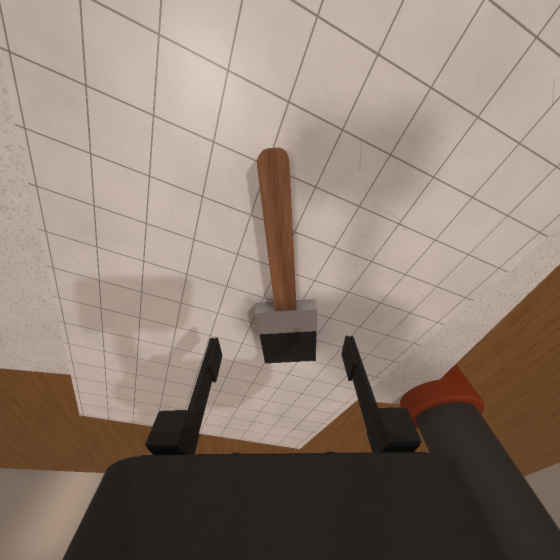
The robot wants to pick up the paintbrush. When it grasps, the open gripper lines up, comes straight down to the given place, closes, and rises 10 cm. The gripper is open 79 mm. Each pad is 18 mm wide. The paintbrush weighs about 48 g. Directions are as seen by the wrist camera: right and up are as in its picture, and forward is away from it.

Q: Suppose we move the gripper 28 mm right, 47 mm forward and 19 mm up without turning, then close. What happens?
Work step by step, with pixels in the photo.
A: Open fingertips: (268, 308) and (360, 306)
Their height above the table: 7 mm
Way in: a finger hits the paintbrush at (266, 320).
Answer: A finger hits the paintbrush on the way in.
